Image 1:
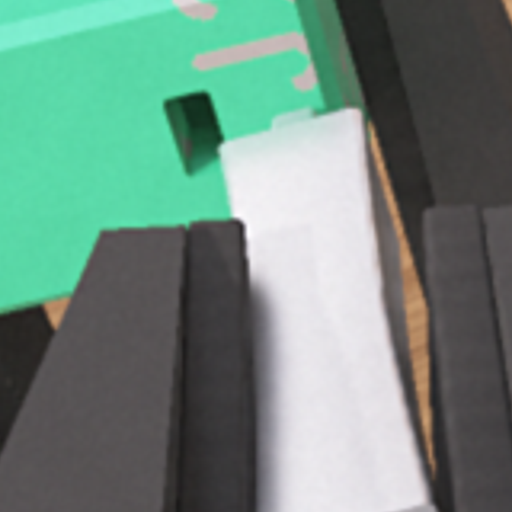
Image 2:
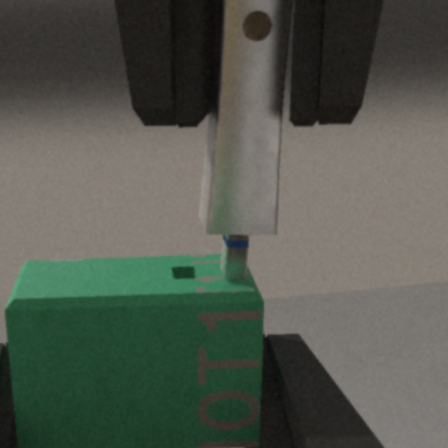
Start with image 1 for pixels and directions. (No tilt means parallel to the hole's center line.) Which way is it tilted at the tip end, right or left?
left
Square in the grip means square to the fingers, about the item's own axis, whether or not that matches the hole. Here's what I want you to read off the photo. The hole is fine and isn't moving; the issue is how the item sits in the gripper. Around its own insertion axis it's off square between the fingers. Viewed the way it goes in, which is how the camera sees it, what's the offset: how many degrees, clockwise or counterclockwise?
12.0 degrees counterclockwise
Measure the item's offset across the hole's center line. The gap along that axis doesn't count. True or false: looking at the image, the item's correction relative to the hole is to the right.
False
